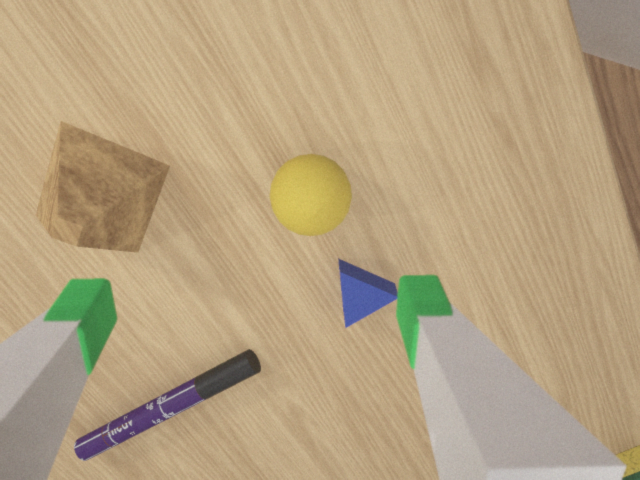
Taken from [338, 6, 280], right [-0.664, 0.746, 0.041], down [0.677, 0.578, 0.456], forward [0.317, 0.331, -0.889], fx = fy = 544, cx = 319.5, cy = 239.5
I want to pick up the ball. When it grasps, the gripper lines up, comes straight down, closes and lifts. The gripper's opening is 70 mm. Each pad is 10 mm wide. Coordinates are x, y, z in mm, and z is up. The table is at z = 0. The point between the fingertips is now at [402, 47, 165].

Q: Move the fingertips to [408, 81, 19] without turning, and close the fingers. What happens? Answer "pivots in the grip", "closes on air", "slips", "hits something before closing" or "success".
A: success
